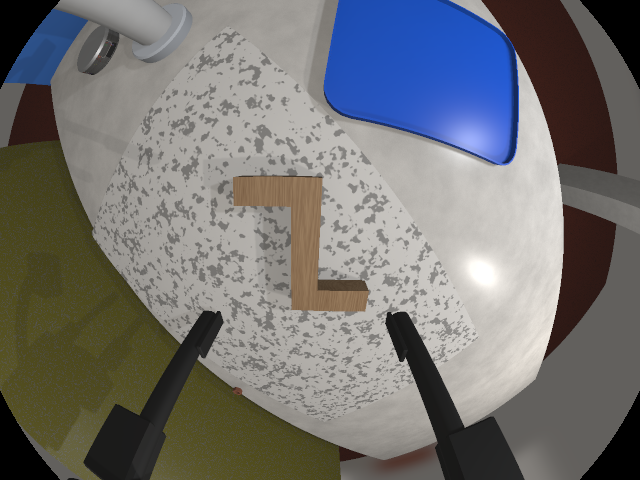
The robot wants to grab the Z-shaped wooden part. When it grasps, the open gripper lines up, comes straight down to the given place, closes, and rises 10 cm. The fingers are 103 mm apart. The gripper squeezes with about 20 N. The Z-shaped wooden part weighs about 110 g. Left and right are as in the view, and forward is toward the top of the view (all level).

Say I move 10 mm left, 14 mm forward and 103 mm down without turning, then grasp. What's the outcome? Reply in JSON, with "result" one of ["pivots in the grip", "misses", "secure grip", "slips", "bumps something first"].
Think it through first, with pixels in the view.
Open fingertips: (248, 241) and (349, 241)
Their height above the table: 19 mm
Way in: clear.
The fingers overlap it by 5 mm from their tips.
Width at the pads: 27 mm
Once gripped, the pads press on it head-on.
Weight: about 110 g
Center of mass: (305, 247), 9 mm horizontally from the middle of where it's gripped
The pads can hold that.
Answer: {"result": "secure grip"}

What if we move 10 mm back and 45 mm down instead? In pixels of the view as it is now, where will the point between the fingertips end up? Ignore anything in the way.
(305, 294)

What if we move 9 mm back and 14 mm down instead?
(303, 317)

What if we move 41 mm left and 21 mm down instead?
(246, 299)

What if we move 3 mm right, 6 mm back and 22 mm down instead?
(308, 306)

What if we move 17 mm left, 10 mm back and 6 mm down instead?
(277, 325)

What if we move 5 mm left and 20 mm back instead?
(295, 343)

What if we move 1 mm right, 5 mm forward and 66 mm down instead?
(307, 265)

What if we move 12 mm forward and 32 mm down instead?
(304, 277)
